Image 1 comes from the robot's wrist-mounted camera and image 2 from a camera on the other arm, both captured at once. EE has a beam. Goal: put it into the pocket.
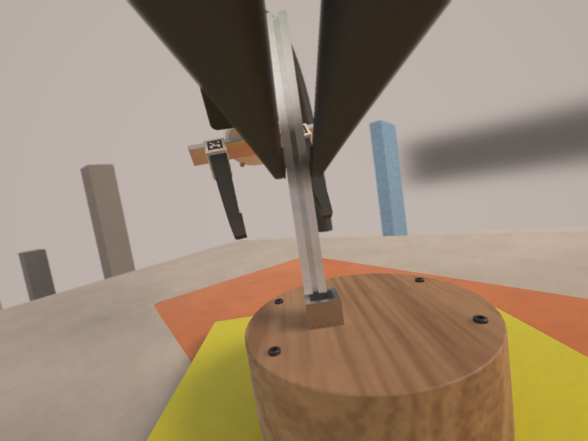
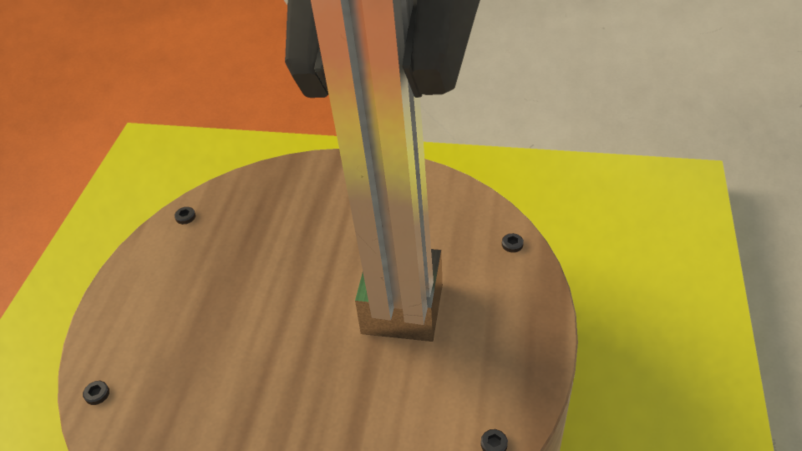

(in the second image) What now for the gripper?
Tilt the beam's top 4° away from the camera, pivoting on its lower end. Twist it 2° counterclockwise, as seen from its top. Move the beam 7 mm away from the camera. Then guide it straight in.

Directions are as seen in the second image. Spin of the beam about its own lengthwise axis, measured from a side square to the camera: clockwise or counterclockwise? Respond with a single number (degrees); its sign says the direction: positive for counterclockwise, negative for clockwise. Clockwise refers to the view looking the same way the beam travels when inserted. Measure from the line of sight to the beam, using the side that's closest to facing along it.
-18

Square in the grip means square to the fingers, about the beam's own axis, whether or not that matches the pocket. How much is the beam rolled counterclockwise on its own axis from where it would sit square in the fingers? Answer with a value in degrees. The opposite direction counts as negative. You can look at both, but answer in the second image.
-1

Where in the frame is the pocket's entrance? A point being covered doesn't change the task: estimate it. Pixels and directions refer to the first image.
(321, 295)

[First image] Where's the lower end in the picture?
(315, 290)

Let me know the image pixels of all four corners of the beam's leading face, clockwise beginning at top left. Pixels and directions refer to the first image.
(304, 288), (325, 285), (327, 291), (304, 294)

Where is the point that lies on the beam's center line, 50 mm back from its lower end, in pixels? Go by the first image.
(299, 182)

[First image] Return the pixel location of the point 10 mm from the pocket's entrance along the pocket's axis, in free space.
(317, 273)

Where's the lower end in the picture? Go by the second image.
(403, 299)

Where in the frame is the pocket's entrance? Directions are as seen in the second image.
(399, 274)

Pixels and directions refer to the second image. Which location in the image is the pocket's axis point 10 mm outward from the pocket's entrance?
(395, 240)

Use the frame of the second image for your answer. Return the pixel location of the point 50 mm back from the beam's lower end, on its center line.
(377, 99)

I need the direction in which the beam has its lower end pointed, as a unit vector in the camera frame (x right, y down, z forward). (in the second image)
[0.07, 0.64, 0.77]

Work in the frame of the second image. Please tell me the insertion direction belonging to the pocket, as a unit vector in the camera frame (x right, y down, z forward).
[0.06, 0.69, 0.73]

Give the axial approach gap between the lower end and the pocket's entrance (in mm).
0 mm

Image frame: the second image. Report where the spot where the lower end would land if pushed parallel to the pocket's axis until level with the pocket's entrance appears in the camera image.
(403, 300)

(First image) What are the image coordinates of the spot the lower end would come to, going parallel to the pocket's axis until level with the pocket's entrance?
(315, 291)
